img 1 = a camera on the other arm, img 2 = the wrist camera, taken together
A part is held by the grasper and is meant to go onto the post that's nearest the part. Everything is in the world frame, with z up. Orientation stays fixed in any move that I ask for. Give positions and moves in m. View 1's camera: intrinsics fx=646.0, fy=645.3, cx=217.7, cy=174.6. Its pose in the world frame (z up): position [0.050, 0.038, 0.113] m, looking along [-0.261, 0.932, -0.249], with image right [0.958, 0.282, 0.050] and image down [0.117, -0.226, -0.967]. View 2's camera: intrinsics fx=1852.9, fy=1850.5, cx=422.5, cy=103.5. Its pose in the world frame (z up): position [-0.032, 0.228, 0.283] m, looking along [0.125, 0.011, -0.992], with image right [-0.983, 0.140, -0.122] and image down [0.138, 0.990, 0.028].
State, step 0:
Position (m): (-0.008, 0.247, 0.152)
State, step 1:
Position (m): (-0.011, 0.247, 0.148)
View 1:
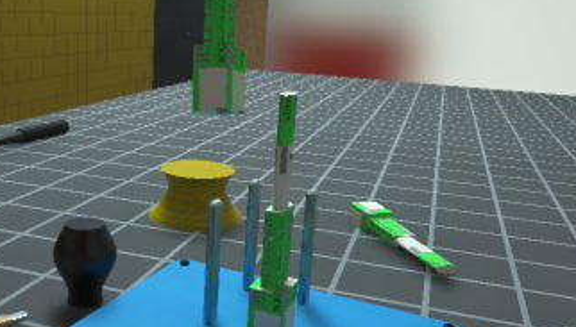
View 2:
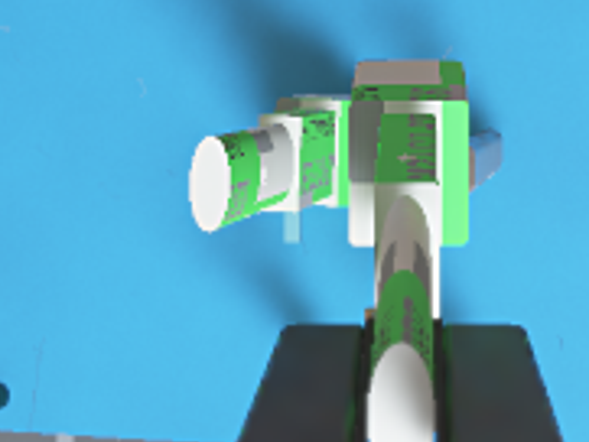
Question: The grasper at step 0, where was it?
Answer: (-0.008, 0.247, 0.152)
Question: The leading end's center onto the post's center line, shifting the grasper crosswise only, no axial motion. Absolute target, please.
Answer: (-0.012, 0.254, 0.148)
